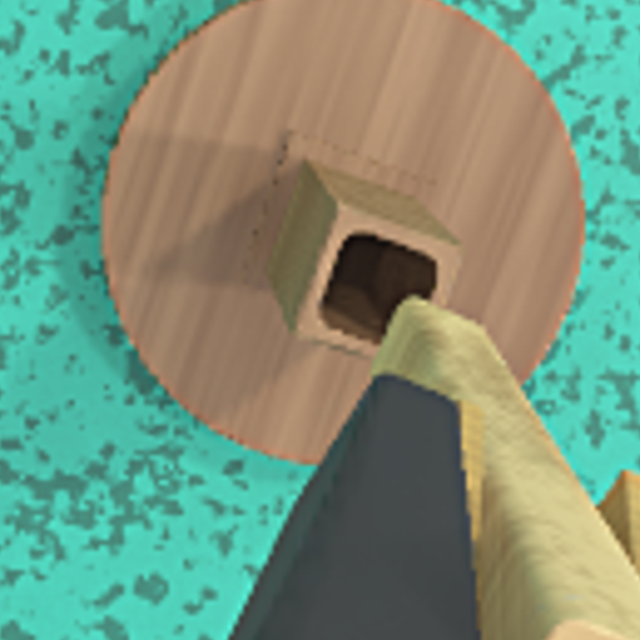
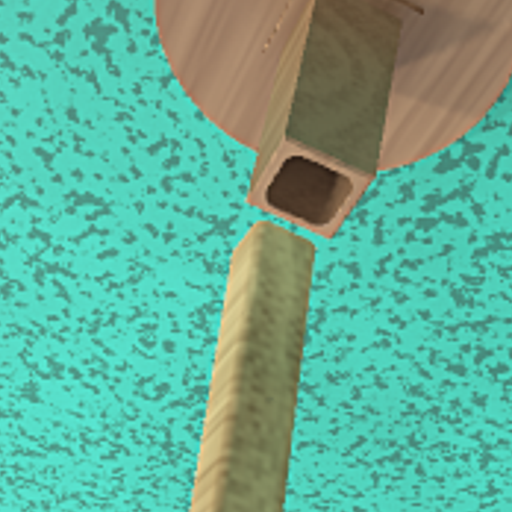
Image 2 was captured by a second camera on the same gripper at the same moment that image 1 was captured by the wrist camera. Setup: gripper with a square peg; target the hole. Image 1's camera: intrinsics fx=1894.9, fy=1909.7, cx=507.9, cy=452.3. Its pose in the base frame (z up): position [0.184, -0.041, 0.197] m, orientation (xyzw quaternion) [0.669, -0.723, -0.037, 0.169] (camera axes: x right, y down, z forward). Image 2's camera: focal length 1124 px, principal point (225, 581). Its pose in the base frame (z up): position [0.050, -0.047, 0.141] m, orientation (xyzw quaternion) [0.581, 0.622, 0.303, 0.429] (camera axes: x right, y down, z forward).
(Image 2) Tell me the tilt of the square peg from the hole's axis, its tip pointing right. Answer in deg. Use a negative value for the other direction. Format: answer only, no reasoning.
-3

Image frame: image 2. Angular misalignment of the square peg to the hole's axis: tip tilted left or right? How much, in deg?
Left, 3°

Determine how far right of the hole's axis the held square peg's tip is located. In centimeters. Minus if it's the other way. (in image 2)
-0.3

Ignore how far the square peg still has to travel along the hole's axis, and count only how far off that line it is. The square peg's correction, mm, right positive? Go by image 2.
3 mm

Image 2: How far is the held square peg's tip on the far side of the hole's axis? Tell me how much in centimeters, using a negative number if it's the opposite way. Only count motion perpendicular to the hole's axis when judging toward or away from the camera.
-0.3

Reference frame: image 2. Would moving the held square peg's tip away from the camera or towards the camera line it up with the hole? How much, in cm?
Away, 0.3 cm
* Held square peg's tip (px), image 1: (428, 355)
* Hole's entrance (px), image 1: (378, 292)
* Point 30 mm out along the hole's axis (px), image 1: (433, 375)
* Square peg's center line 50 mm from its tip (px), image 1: (519, 550)
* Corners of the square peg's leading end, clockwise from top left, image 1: (405, 291), (492, 331), (451, 417), (363, 379)
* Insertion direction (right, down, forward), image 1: [-0.20, -0.28, 0.94]
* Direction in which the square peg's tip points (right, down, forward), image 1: [-0.14, -0.27, 0.95]
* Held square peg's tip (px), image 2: (273, 250)
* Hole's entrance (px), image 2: (308, 192)
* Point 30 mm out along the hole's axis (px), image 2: (268, 388)
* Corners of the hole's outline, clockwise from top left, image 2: (290, 151), (358, 182), (325, 230), (260, 201)
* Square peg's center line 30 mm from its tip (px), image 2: (242, 471)
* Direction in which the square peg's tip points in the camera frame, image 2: [0.13, -0.89, 0.44]
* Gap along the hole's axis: 1.3 cm
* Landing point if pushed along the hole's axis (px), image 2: (290, 172)
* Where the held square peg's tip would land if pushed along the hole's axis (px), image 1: (405, 321)
